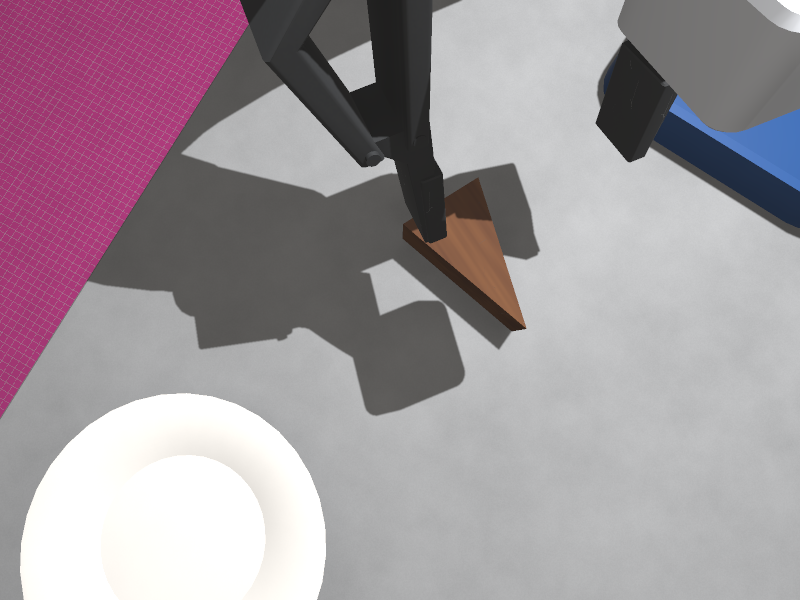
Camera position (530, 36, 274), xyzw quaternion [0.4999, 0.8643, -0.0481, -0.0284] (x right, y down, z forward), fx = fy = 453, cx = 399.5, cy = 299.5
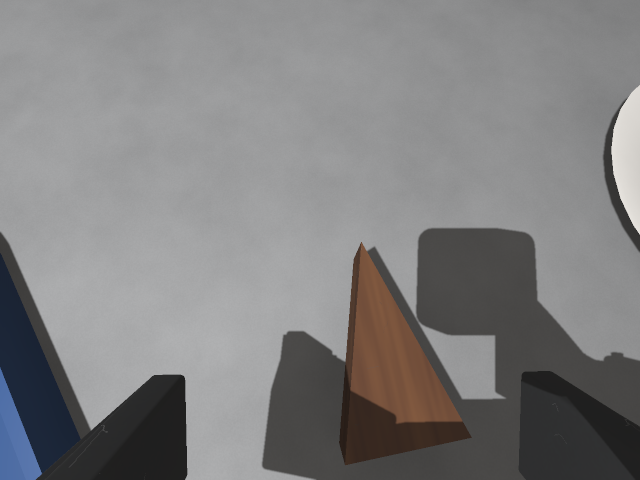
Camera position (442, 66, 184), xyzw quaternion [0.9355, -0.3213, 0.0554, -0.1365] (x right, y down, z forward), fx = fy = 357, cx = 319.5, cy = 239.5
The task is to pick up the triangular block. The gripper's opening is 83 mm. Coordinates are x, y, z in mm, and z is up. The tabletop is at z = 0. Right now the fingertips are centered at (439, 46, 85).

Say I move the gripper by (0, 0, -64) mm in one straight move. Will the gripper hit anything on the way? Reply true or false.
true

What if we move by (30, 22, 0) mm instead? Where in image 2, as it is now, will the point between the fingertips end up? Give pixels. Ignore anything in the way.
(386, 283)

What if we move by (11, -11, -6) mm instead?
(409, 428)
